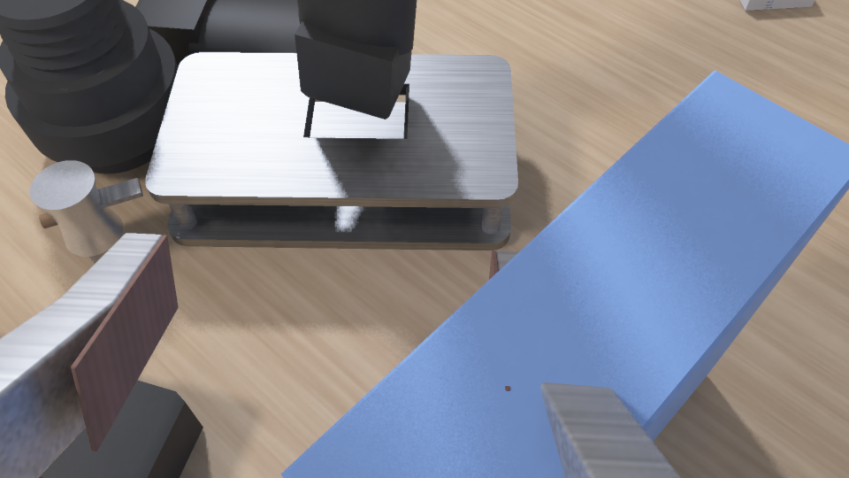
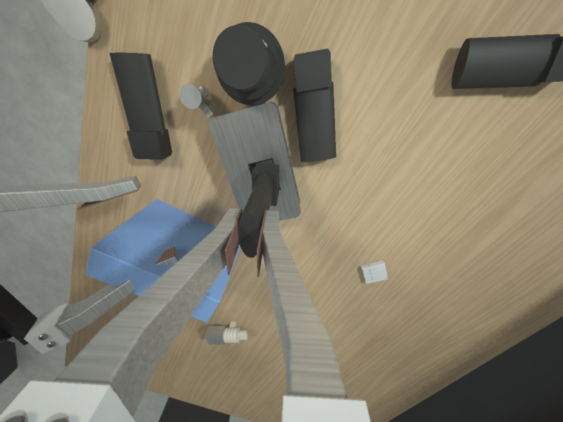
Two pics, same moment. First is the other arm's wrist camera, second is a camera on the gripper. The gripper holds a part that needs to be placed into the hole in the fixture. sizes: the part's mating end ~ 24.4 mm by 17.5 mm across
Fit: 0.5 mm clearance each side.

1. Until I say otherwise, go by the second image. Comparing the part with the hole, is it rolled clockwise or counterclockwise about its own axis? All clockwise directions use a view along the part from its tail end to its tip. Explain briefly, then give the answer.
Across its tip, its midline runs from (258, 177) to (278, 178)
Matched to the hole, that would run from (259, 179) to (278, 175)
So it's rolled about 16° clockwise
Answer: Clockwise
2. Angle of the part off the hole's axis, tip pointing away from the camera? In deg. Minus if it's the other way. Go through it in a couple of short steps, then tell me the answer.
If it were straight, the part would be seen about 20° from end-on
It's seen about 25° from end-on
Its tail end leans 25 - 20 = 5° away from the camera, so its tip points towards the camera
Answer: -5
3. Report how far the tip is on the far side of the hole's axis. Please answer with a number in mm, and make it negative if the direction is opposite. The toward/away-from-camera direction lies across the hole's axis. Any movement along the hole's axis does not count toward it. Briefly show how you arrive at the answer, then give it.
The second image: tip at (268, 177), hole at (264, 177)
The first image: tip at (356, 87), hole at (357, 109)
Let g be the gap along the axis, d the offset away from the second image's camera, and s the offset to the right in the second image
s ≈ 3.0 mm
In the second image it looks -0.8 mm out along the axis: 0.34 g + 0.94 d - 0.02 s = -0.8
In the first image it looks 5.9 mm out along the axis: 0.7 g - 0.48 d + 0.53 s = 5.9
Solving: g = 4.5 mm, d = -2.4 mm
Answer: -2.4
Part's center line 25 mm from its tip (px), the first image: (355, 14)
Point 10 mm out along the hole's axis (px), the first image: (354, 82)
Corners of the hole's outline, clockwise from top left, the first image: (314, 85), (405, 86), (403, 136), (307, 134)
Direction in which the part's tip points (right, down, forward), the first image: [-0.07, 0.52, 0.85]
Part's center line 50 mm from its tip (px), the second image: (257, 211)
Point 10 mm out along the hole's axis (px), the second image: (263, 181)
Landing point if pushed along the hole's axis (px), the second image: (269, 175)
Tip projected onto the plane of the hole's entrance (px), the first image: (357, 99)
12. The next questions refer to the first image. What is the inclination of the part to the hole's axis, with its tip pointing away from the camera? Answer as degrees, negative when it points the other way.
4
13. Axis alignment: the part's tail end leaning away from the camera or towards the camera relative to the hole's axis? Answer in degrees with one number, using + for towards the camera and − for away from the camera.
4
